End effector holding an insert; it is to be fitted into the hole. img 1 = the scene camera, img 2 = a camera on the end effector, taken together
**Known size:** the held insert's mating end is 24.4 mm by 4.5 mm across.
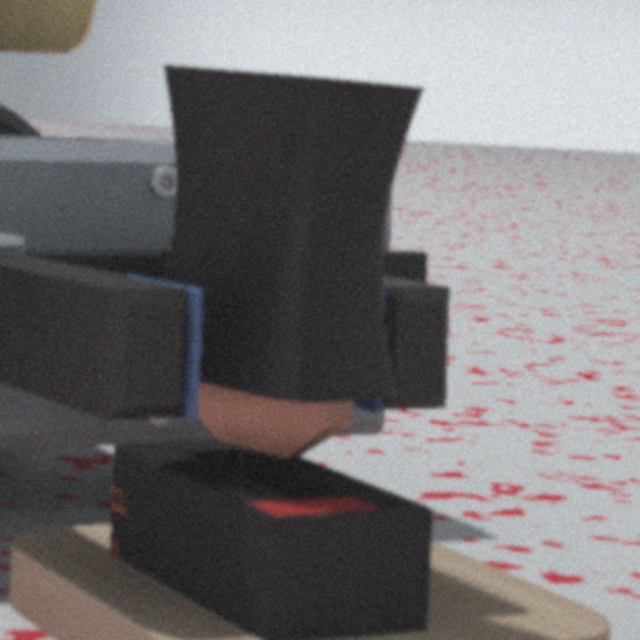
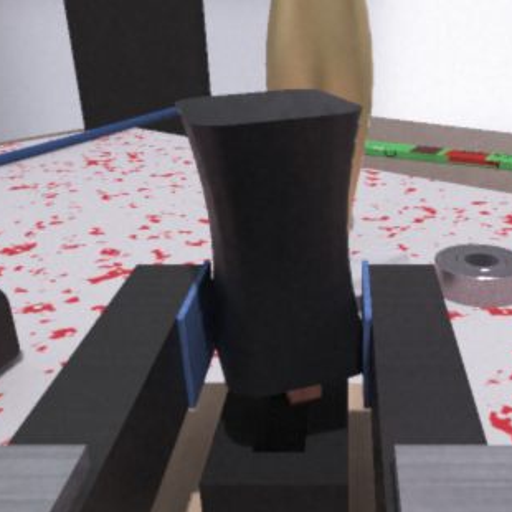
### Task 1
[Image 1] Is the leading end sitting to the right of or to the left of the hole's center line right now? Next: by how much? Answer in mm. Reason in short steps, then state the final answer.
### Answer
Leading end at (257, 448), hole at (264, 473)
Gap along the axis ≈ 2.9 mm
Pushed straight in, it lands at (256, 472)
Its miss has a component of 8.1 px to the left
Scale that way ≈ 8.22 px/mm
Offset = 8.1 / 8.22 = 1.0 mm
=> Left, 1.0 mm
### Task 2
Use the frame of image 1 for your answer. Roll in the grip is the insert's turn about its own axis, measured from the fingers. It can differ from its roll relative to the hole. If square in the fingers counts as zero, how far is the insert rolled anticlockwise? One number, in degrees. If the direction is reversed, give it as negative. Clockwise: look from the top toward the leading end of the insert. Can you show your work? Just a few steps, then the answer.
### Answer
Across its leading end, its midline runs from (223, 439) to (293, 457)
Square in the fingers, that would run from (234, 439) to (281, 458)
So it's rolled about 18° anticlockwise
=> 18
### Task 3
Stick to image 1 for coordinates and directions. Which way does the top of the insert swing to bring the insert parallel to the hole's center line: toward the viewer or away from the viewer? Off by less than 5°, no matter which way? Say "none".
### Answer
none
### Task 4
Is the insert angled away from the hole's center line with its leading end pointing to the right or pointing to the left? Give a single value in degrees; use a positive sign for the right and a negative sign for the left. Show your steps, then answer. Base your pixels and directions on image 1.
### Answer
Leading end at (257, 448)
30 mm back along its center line: (280, 204)
If it were straight, that would be at (269, 204)
The difference has a component of 10.4 px to the right
At about 8.24 px/mm, that's 10.4 / 8.24 = 1.3 mm
Its top leans asin(1.3 / 30) = 2° that way, so its leading end points to the left
=> -2
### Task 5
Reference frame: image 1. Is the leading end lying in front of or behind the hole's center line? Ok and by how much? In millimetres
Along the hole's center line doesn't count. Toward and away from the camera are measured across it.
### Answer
Behind, 0.1 mm
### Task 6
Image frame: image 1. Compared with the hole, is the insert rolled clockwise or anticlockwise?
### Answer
Anticlockwise
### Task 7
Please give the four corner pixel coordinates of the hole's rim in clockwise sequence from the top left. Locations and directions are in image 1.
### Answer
(182, 451), (237, 448), (354, 496), (295, 500)
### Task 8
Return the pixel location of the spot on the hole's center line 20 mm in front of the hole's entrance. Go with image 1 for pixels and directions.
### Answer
(272, 310)
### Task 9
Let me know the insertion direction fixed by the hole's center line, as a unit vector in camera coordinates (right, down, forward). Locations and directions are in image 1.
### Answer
[-0.05, 1.00, 0.03]
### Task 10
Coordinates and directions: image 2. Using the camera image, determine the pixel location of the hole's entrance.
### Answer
(286, 399)
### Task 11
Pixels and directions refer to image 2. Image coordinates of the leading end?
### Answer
(290, 386)
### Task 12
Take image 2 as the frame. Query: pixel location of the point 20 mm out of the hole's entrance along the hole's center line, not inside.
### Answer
(281, 291)
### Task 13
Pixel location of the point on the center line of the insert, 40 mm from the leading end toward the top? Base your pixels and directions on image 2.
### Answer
(266, 146)
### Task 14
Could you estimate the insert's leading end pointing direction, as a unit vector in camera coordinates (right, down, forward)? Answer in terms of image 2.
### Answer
[0.05, 0.92, 0.40]
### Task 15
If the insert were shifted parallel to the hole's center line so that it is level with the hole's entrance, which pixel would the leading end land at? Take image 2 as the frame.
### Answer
(290, 401)
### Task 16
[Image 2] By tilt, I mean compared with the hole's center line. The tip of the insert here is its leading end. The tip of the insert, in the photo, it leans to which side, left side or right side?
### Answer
right
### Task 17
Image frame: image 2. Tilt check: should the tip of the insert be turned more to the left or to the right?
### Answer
left
